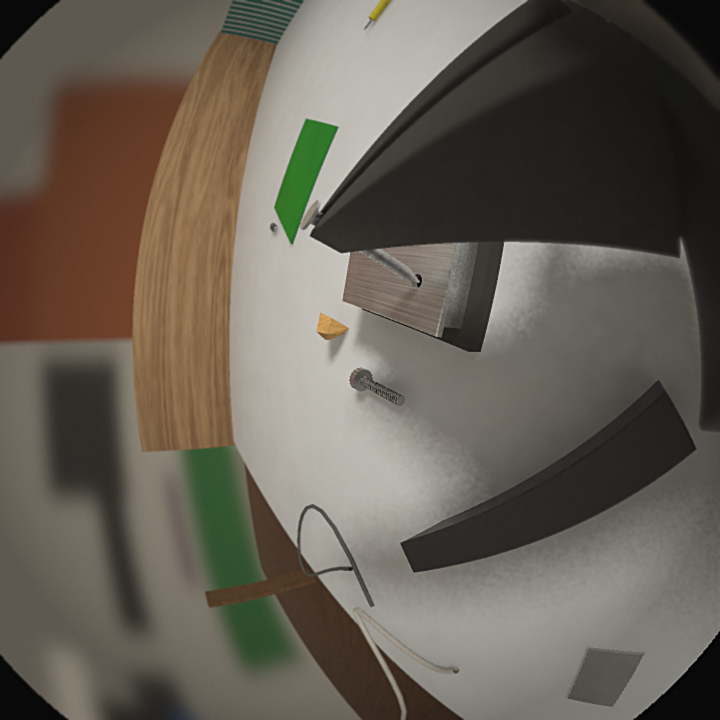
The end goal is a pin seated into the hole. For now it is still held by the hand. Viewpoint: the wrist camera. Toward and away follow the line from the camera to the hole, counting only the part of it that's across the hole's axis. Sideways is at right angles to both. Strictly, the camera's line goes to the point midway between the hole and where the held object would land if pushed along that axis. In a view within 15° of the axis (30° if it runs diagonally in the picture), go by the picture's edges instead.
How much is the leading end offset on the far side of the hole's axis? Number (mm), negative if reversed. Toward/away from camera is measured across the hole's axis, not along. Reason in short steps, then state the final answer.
Leading end at (418, 282), hole at (416, 281)
Gap along the axis ≈ 1.3 mm
Pushed straight in, it lands at (421, 282)
Its miss has a component of 4.8 px towards the camera
Scale that way ≈ 1.79 px/mm
Offset = 4.8 / 1.79 = 2.7 mm
Answer: -2.7
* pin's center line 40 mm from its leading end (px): (331, 227)
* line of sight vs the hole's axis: 46°
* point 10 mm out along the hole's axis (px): (397, 277)
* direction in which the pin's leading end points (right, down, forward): [0.80, 0.31, 0.51]
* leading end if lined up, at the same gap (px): (414, 280)
